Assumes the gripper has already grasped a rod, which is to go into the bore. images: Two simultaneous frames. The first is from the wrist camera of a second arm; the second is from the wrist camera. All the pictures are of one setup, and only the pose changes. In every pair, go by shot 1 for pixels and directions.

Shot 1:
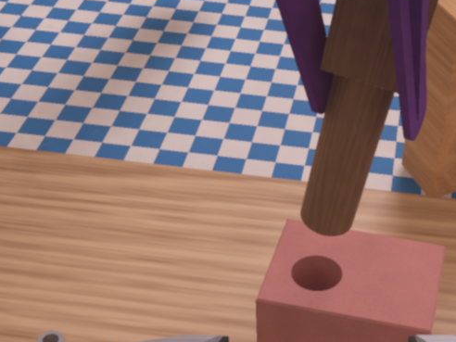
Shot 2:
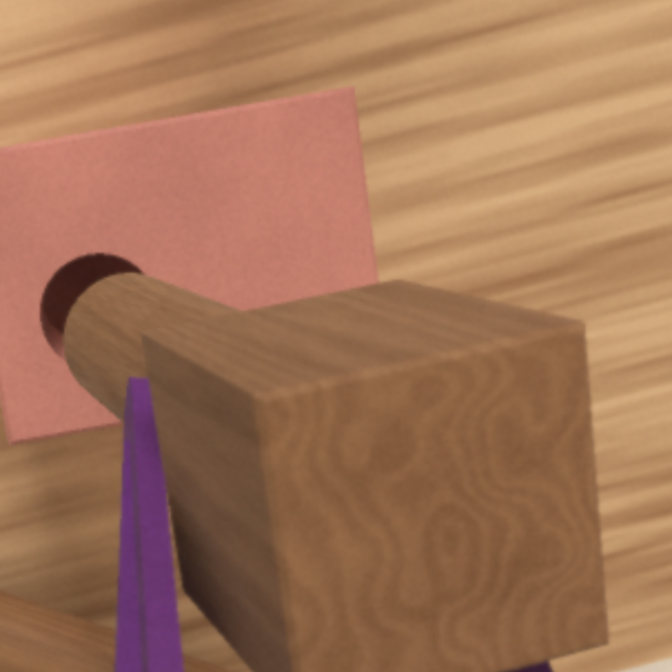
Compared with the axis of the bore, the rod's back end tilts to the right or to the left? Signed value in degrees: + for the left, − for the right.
-9

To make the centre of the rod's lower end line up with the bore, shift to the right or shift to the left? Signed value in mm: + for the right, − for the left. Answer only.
-2
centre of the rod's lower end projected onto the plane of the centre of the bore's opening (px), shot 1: [322, 275]
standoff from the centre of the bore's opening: 26 mm

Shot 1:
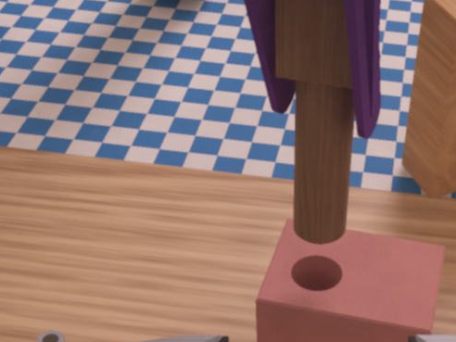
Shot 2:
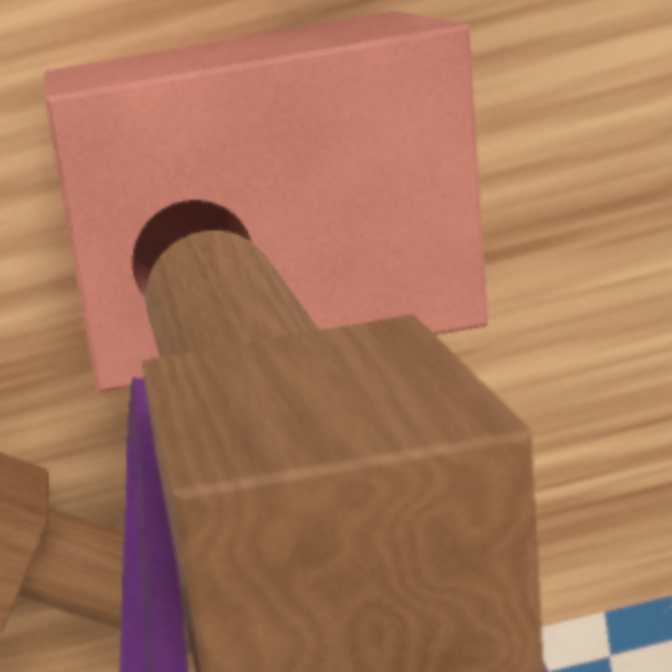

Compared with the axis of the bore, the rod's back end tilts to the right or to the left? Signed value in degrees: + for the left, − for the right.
0

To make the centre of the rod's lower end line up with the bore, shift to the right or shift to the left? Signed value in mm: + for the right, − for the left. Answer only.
0
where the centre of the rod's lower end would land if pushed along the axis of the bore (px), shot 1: [317, 272]
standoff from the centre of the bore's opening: 20 mm

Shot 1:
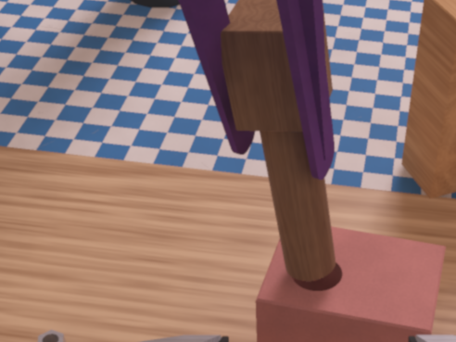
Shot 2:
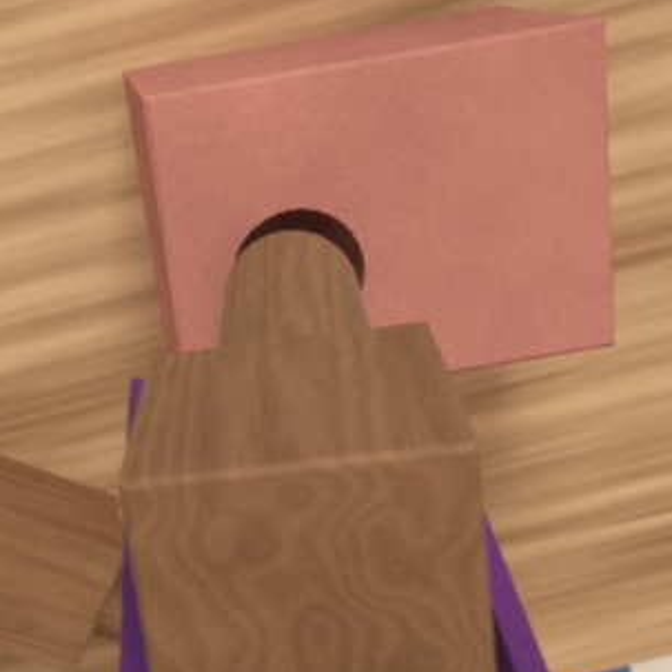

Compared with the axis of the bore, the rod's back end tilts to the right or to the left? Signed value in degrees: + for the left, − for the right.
+9

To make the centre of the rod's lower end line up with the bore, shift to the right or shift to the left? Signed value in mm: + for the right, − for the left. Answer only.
+2
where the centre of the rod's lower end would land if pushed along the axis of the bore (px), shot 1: [311, 274]
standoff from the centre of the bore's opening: 3 mm

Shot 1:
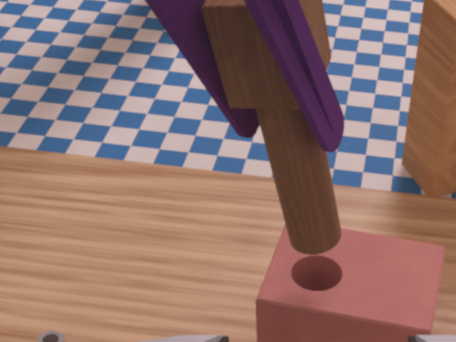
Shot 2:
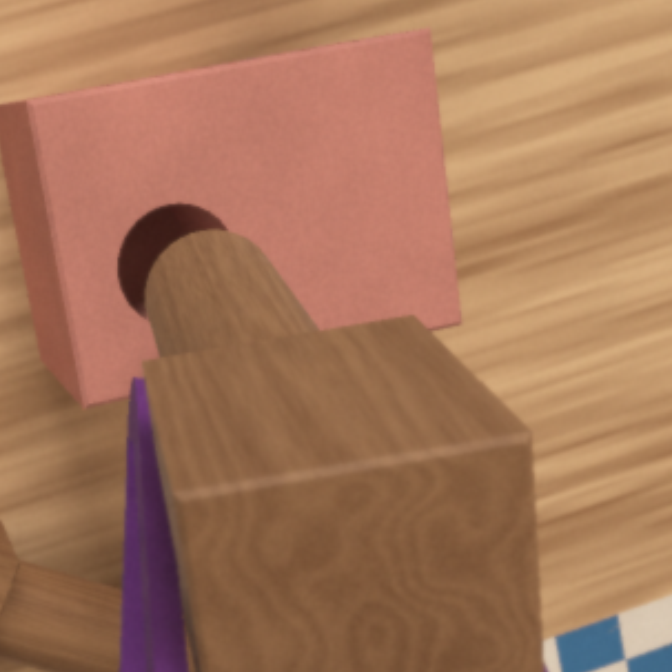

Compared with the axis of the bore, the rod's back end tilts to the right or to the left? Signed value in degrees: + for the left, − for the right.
+11

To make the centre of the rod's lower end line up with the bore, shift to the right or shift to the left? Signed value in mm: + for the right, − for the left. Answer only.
+1
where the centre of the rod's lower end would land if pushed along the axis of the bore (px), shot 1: [314, 275]
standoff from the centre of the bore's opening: 18 mm

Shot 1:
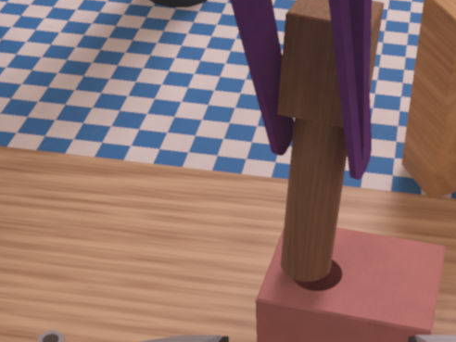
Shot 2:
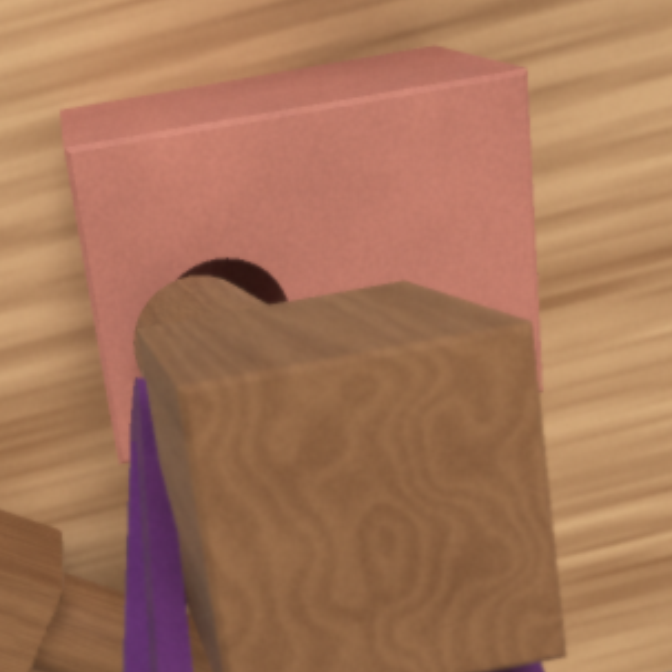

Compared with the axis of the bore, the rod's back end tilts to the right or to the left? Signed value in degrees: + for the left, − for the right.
-4

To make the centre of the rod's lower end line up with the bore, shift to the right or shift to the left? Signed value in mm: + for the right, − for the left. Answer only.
+4
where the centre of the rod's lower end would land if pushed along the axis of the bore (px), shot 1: [304, 273]
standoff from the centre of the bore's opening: 2 mm
